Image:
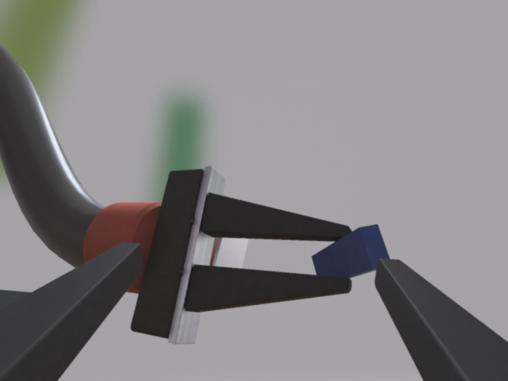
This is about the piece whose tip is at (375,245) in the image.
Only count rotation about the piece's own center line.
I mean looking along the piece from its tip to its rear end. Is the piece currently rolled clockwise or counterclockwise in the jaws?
Counterclockwise
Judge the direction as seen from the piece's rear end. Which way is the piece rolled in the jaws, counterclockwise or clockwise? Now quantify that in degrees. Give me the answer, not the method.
20 degrees clockwise
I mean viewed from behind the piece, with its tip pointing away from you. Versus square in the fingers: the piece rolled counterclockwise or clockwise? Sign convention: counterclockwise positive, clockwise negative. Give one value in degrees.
-20
